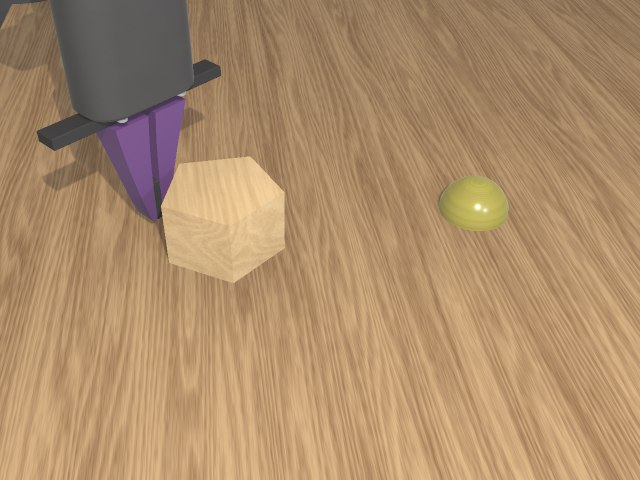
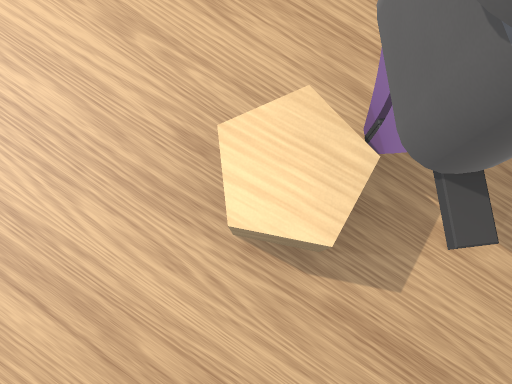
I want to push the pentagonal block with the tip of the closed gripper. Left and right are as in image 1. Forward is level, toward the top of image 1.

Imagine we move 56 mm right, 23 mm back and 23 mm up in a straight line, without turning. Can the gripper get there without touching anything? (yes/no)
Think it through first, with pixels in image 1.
Path of the gripper's tip: (153, 213) to (255, 204)
Height above the table: 7 mm to 30 mm
After 3 mm, a finger hits the pentagonal block at (179, 164).
Answer: no
